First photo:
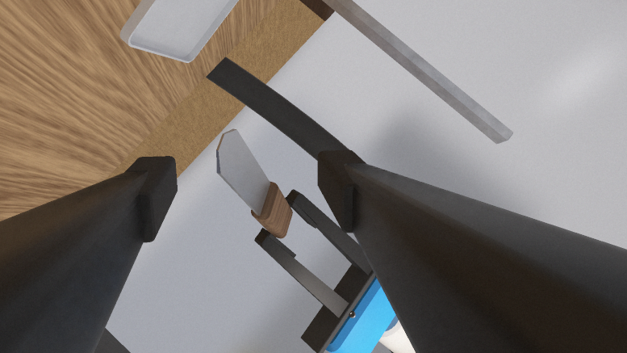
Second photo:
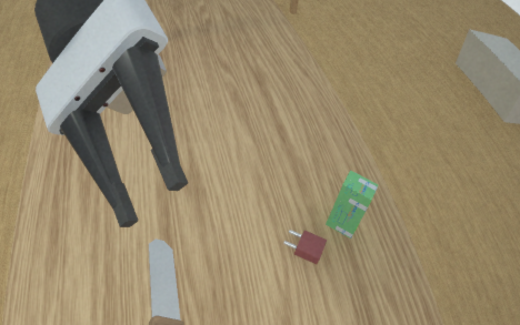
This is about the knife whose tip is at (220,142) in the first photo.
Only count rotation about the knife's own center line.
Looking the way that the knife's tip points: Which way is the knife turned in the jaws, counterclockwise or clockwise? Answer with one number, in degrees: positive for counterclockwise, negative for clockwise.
-20.4
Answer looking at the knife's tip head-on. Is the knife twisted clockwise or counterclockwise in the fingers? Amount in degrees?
Counterclockwise, 20.4°
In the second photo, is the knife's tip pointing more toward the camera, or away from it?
Away
